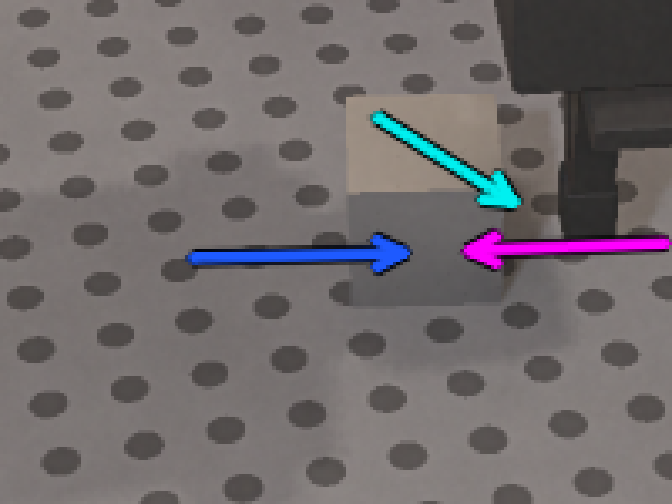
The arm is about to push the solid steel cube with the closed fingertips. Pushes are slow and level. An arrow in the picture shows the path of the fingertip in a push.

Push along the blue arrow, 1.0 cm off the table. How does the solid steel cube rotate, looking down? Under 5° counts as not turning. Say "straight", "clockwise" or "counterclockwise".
counterclockwise

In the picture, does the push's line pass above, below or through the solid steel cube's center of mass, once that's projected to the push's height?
Below it

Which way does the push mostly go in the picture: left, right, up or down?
right

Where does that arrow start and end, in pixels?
From [193, 258] to [403, 252]
